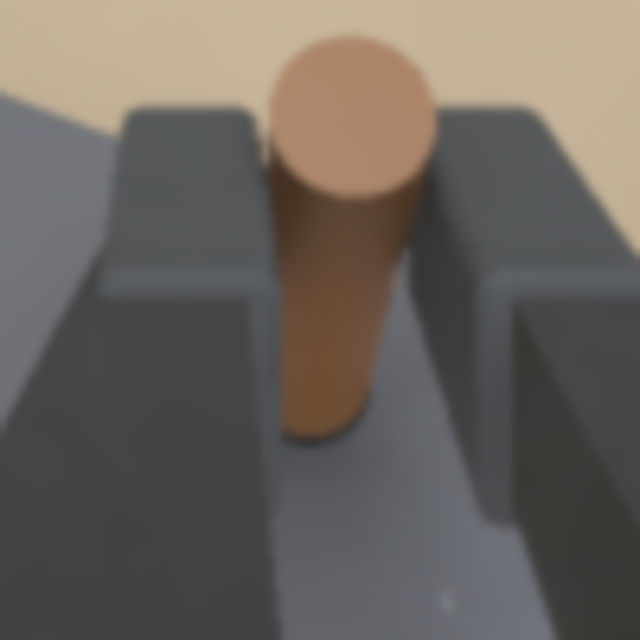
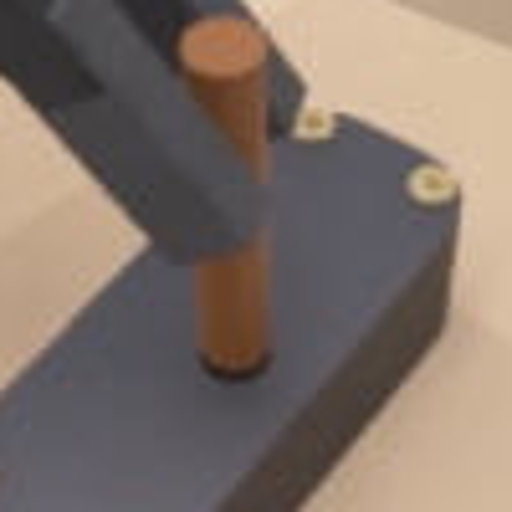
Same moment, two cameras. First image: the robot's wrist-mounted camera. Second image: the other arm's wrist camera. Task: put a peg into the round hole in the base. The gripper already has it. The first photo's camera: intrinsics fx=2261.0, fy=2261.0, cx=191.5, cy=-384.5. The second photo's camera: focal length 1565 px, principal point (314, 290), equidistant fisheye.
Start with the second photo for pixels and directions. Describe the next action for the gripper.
It's lined up and straight, so guide it straight in.
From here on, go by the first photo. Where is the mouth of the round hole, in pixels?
(307, 381)
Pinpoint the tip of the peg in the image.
(309, 372)
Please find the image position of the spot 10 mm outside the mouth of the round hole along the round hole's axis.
(315, 337)
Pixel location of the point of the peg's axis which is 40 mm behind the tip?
(345, 156)
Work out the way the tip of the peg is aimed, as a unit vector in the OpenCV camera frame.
[0.00, 0.55, 0.84]
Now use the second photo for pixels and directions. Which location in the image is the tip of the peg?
(235, 343)
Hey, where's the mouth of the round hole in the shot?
(235, 352)
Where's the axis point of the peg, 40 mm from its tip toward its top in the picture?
(225, 90)
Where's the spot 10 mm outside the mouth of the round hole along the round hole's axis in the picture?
(233, 299)
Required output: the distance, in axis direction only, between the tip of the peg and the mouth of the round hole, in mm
1.8 mm
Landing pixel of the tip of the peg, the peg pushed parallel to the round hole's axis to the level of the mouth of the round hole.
(236, 353)
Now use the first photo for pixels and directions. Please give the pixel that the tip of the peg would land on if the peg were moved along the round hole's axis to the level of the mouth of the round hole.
(307, 379)
